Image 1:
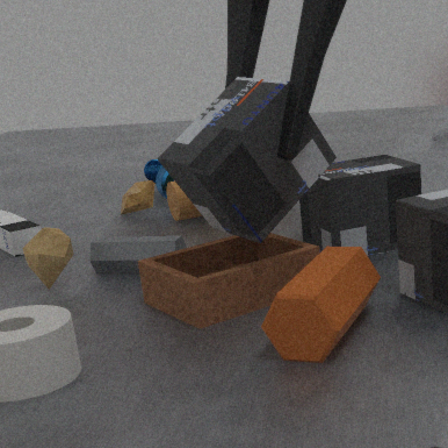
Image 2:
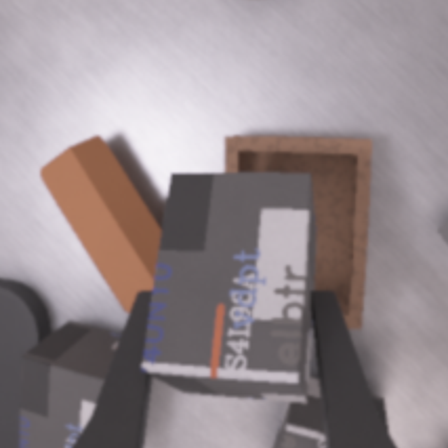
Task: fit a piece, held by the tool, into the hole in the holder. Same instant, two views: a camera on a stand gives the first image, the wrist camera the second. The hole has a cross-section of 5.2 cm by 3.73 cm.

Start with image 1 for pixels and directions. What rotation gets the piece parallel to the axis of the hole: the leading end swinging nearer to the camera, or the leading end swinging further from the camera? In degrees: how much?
20° nearer
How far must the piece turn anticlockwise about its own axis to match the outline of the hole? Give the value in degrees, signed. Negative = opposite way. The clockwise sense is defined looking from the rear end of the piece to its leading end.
-1
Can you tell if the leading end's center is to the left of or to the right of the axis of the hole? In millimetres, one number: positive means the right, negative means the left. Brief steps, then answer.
Leading end at (274, 193), hole at (228, 253)
Gap along the axis ≈ 23.0 mm
Pushed straight in, it lands at (279, 247)
Its miss has a component of 51.3 px to the right
Scale that way ≈ 2.38 px/mm
Offset = 51.3 / 2.38 = 21.6 mm
Final answer: 21.6
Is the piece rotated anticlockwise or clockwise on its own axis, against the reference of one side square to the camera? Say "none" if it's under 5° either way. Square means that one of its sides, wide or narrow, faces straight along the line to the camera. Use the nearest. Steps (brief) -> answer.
Across its leading end, its midline runs from (236, 235) to (310, 154)
Square to the camera, that would run from (226, 227) to (321, 160)
So it's rolled about 24° anticlockwise
Final answer: anticlockwise
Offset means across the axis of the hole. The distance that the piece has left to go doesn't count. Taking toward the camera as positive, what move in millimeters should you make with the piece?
1.9 mm
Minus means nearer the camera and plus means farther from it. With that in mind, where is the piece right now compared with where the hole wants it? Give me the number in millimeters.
+1.9 mm
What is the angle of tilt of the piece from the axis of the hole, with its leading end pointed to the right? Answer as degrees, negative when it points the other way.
26
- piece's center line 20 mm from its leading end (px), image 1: (248, 158)
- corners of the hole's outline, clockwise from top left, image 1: (152, 260), (255, 232), (304, 247), (197, 278)
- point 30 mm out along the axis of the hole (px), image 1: (220, 183)
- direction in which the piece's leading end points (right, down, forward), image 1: [0.45, 0.63, 0.64]
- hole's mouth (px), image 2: (294, 234)
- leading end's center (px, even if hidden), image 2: (252, 313)
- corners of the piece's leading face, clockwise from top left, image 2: (204, 233), (315, 237), (305, 401), (186, 392)
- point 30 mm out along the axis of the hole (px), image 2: (286, 255)
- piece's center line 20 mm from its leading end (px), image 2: (242, 293)
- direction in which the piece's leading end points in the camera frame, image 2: [0.15, 0.38, 0.91]
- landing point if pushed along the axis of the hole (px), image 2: (262, 291)
